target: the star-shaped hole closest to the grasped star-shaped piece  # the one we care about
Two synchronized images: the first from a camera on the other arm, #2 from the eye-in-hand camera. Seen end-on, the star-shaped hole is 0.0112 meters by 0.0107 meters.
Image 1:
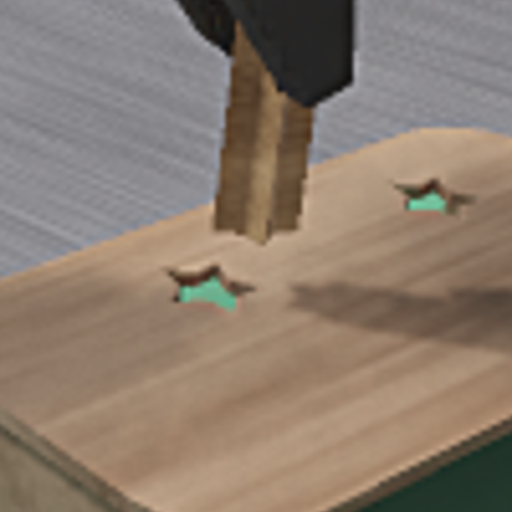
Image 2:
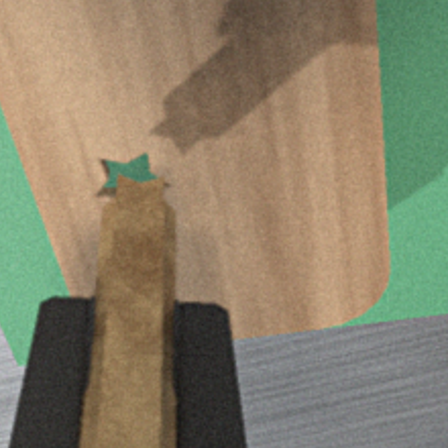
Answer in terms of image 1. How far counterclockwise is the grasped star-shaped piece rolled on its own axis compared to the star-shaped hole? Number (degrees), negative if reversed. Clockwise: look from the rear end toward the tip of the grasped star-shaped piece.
-14
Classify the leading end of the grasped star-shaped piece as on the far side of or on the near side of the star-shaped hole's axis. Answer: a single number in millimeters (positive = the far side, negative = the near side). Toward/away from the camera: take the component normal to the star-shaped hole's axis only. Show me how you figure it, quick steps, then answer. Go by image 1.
Image 1: tip at (251, 224), star-shaped hole at (210, 285)
Image 2: tip at (139, 199), star-shaped hole at (131, 181)
Let g be the gap along the axis, d the offset away from image 1's camera, and s the offset to the right in image 1
s ≈ 3.7 mm
In image 1 it looks 7.6 mm out along the axis: 0.87 g + 0.49 d = 7.6
In image 2 it looks 1.4 mm across the axis (right is positive): -0.81 d + 0.59 s = 1.4
Solving: g = 8.2 mm, d = 1.0 mm
Final answer: 1.0
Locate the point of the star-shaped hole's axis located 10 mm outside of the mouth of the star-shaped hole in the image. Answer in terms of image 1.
(220, 210)
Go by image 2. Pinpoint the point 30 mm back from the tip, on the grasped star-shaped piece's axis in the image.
(131, 371)
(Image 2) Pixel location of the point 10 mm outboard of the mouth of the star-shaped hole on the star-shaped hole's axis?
(128, 227)
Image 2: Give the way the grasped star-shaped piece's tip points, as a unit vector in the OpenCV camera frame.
[0.01, -0.63, 0.77]
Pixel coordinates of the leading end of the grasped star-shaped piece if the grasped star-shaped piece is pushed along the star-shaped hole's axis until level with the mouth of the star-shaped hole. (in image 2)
(141, 163)
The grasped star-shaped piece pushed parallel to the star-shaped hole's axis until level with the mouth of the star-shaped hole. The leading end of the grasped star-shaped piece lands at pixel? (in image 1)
(243, 286)
